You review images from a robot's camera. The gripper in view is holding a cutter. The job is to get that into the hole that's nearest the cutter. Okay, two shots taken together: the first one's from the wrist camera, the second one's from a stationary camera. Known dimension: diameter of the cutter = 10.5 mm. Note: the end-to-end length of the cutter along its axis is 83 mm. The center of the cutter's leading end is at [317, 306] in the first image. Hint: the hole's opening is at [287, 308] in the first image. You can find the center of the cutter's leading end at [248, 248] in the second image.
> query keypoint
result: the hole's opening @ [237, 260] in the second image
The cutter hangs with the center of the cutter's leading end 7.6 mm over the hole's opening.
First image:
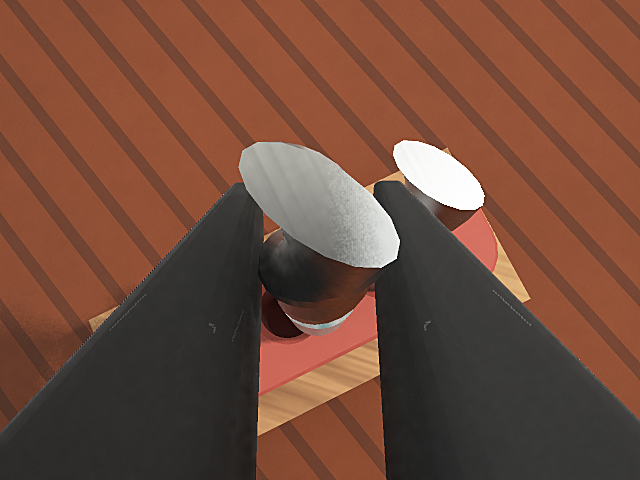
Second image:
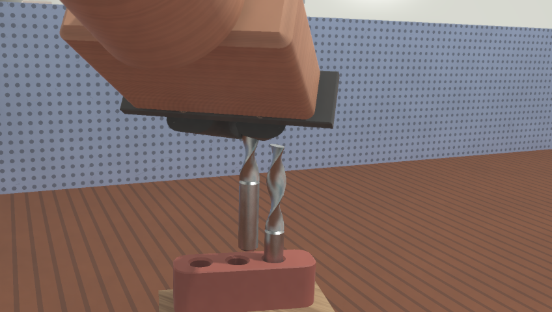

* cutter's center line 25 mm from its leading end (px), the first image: [317, 293]
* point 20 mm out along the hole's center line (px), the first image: [281, 299]
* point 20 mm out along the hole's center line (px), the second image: [238, 224]
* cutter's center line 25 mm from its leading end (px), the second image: [248, 202]
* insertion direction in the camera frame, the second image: [-0.03, 0.98, 0.22]
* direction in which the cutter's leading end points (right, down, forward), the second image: [-0.03, 0.97, 0.23]
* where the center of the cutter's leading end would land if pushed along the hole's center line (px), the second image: [247, 261]
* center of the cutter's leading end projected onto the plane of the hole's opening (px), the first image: [317, 309]
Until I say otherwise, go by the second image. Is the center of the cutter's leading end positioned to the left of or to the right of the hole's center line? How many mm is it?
5.4 mm right
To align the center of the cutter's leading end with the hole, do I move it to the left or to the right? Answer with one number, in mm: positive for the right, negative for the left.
-5.4
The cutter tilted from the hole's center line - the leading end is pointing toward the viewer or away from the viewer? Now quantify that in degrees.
0°
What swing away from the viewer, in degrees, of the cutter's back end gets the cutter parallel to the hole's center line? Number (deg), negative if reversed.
0
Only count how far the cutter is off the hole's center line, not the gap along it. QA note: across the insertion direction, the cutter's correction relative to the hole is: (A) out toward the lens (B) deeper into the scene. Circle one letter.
B
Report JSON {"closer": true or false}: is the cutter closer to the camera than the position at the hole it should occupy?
{"closer": true}
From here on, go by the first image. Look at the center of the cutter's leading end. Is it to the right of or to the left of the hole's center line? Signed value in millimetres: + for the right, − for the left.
5.7
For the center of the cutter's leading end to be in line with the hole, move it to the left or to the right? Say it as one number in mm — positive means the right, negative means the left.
-5.7
